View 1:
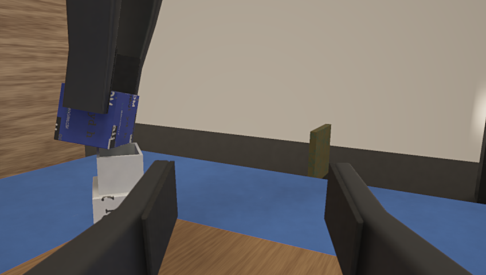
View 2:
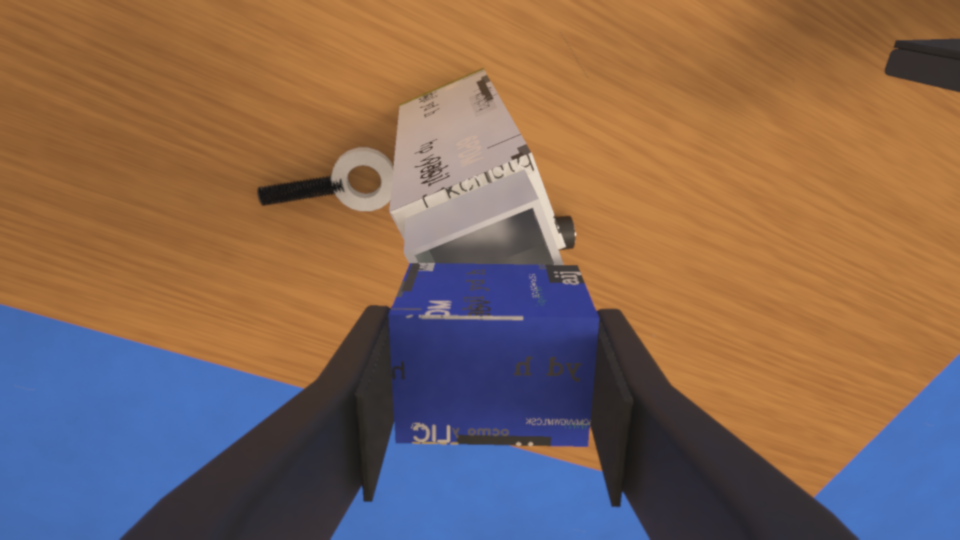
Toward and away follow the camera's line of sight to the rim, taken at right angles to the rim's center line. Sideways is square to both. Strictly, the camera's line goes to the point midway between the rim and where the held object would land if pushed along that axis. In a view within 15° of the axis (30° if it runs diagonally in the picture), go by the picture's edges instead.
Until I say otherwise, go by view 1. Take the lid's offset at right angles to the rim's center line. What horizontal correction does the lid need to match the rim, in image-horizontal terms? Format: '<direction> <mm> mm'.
right 9.7 mm

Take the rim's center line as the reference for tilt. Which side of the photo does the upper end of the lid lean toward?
The right.

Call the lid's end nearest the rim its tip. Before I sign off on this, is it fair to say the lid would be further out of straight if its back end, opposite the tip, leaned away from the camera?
Yes
